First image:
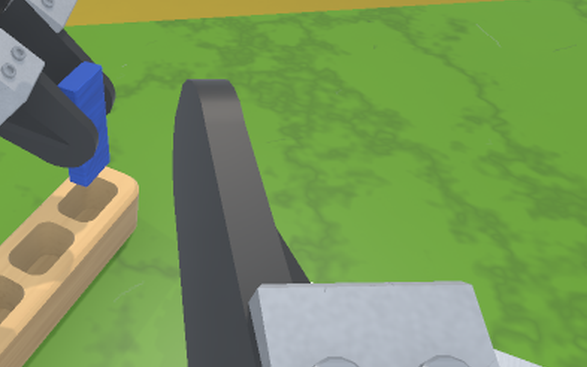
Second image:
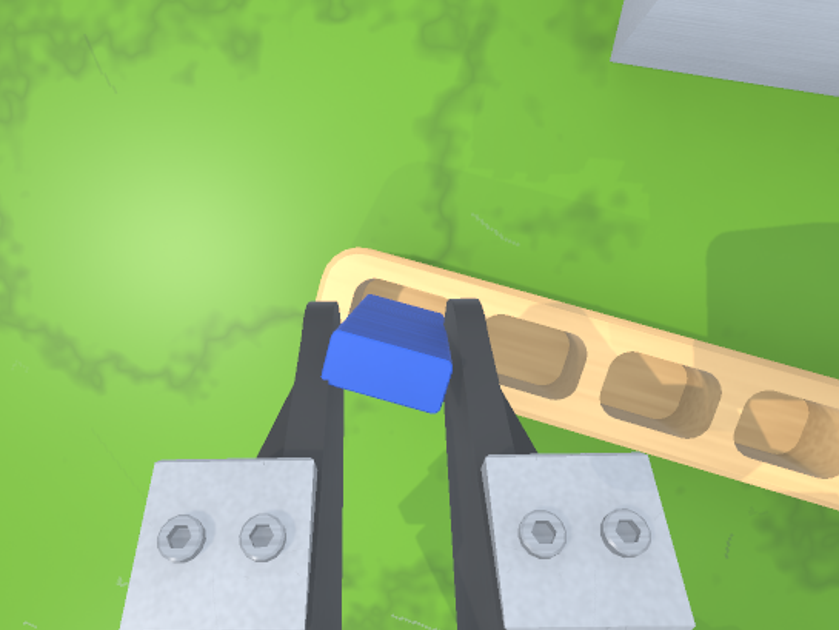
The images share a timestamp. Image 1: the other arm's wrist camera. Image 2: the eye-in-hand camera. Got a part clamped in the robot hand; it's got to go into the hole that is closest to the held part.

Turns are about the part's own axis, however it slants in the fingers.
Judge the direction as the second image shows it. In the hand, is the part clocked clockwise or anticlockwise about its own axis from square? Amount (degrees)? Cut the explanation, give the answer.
16° clockwise
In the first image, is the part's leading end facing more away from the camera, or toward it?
away
